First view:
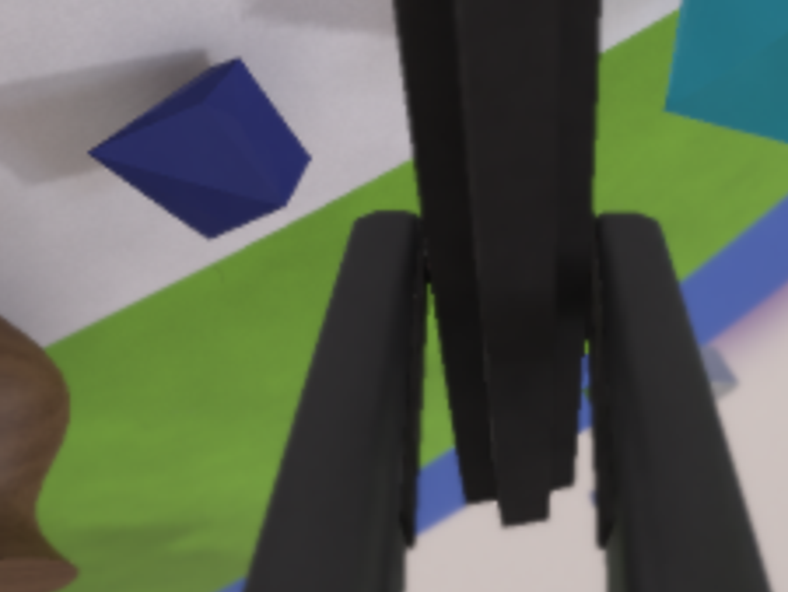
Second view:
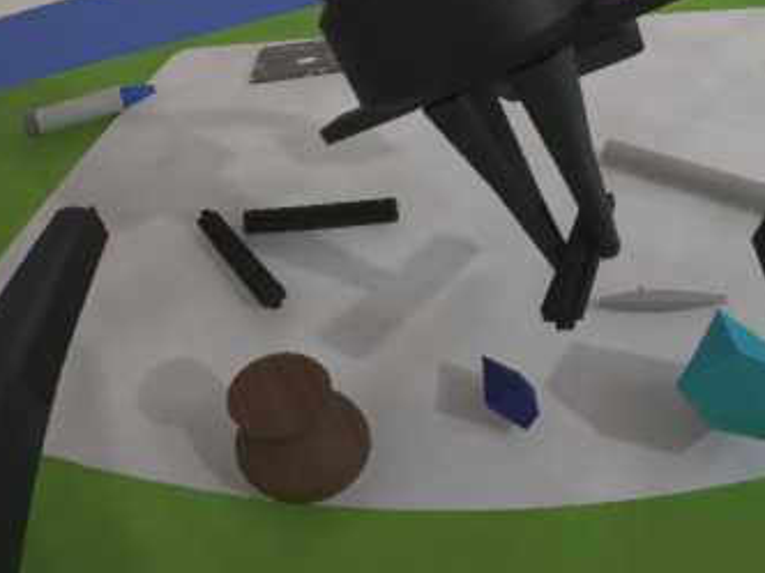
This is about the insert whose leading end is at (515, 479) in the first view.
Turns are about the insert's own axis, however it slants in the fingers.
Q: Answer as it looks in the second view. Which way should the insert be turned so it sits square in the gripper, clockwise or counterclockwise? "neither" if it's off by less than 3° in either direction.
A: Counterclockwise

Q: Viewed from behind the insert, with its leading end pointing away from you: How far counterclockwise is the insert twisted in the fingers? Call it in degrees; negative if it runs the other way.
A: 10

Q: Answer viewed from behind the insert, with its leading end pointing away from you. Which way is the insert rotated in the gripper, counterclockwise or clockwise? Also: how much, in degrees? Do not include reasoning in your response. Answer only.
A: Counterclockwise, 10°

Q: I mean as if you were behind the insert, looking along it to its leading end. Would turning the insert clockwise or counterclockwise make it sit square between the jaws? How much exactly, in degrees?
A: Clockwise, 10°
